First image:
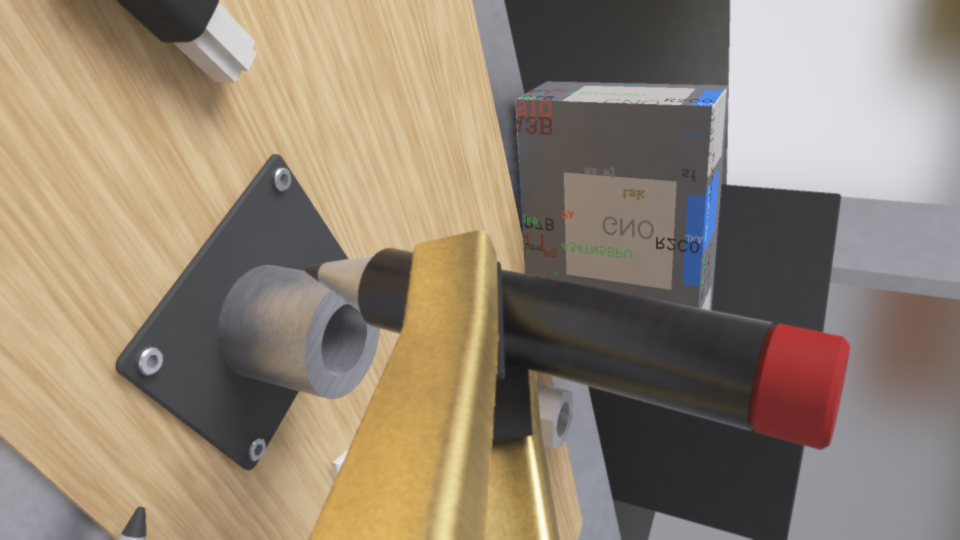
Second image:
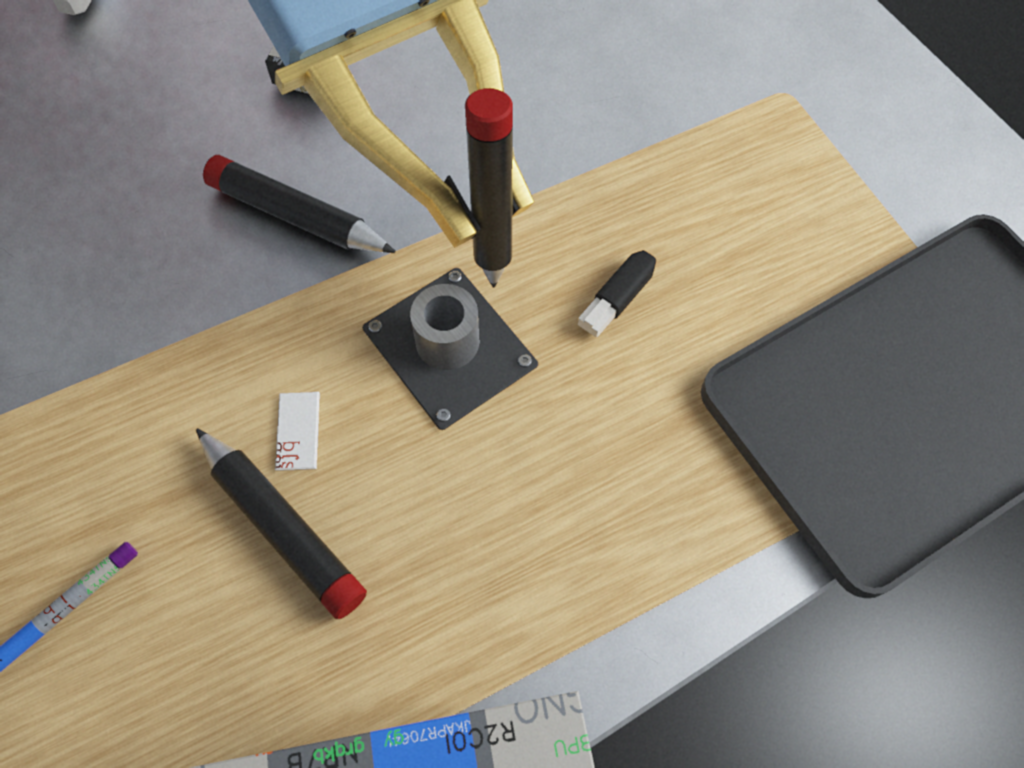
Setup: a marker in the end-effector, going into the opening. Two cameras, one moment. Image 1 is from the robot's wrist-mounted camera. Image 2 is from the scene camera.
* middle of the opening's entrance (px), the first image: [345, 339]
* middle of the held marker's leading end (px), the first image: [307, 269]
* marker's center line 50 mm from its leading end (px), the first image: [494, 313]
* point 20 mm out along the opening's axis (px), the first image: [411, 354]
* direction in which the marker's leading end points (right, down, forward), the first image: [-0.85, -0.17, 0.50]
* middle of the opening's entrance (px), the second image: [444, 313]
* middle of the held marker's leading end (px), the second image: [493, 286]
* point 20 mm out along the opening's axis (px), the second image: [441, 290]
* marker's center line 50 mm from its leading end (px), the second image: [491, 214]
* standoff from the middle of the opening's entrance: 1.2 mm
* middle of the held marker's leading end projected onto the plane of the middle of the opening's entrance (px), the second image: [493, 287]
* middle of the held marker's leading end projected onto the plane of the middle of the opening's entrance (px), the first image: [303, 268]

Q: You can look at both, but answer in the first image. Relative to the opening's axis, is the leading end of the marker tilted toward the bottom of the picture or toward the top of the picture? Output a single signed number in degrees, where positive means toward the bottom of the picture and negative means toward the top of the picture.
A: -3

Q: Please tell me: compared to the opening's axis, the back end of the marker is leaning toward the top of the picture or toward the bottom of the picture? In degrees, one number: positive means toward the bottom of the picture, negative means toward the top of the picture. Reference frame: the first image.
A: 3

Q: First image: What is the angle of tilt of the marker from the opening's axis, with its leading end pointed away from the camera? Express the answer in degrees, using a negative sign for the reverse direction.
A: 5

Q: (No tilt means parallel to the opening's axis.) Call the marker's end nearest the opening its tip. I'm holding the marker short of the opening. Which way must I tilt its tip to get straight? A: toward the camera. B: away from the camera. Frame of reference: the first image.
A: A

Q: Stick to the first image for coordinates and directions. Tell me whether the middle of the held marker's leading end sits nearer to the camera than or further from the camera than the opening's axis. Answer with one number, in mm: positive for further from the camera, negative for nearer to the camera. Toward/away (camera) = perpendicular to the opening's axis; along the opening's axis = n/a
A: -21.7

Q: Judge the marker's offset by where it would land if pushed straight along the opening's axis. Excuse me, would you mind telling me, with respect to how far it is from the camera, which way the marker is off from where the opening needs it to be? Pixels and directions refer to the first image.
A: Too near the camera

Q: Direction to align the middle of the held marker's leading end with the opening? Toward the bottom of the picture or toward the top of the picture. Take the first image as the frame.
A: down

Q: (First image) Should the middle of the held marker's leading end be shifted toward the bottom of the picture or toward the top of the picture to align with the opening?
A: down
